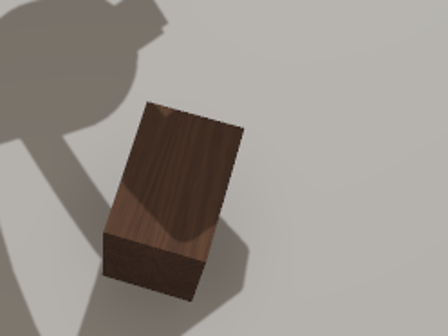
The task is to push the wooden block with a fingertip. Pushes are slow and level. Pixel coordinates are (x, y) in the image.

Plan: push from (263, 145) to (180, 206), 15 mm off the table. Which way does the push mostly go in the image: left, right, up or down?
left

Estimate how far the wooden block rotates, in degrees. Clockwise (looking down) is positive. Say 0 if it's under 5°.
0
